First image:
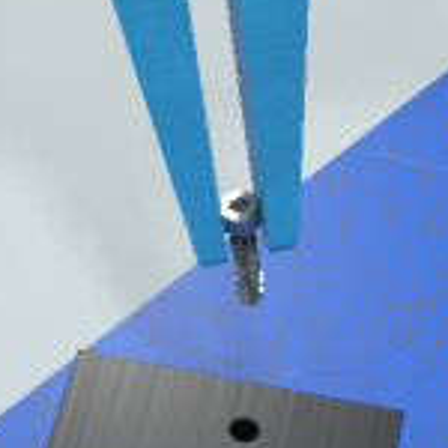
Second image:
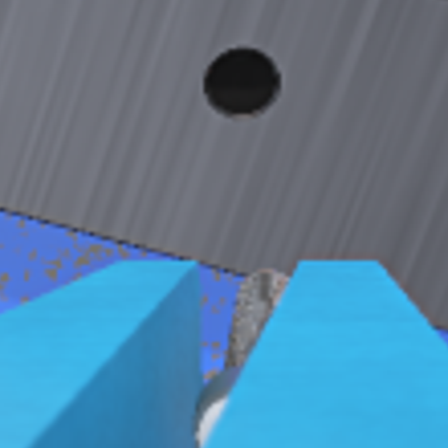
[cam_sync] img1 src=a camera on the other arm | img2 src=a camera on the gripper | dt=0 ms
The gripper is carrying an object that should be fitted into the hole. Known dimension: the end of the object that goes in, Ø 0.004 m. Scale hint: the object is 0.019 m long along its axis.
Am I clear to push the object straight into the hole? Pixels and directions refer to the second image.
Not yet. Swing the object's tail end 9 deg to the right and 4 deg further from the camera, pivoting on its tip. Shift the object 1.6 mm to the right. Then push it straight in.
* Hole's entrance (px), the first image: [244, 429]
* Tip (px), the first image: [250, 297]
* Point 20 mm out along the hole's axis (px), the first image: [252, 362]
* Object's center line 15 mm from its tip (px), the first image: [241, 227]
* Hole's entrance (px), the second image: [242, 83]
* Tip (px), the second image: [268, 297]
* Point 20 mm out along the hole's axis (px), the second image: [267, 190]
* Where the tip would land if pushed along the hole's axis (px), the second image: [221, 85]
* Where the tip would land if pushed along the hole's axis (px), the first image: [235, 430]
